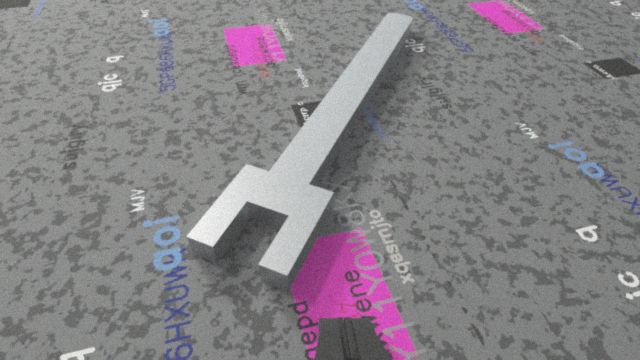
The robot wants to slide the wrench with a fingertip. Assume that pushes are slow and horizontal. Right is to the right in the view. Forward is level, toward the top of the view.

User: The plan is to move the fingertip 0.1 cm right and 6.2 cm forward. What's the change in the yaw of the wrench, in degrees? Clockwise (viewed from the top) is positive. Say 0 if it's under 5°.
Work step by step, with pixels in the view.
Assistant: The push goes from (343, 325) to (339, 176).
In the view, it goes mostly up.
The center of mass is at (338, 113).
The push's line passes through the center of mass.
Pushing up, through the center of mass, slides it with almost no turn.
Answer: 0

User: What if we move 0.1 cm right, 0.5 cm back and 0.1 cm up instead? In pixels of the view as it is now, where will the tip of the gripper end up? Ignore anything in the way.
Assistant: (346, 338)
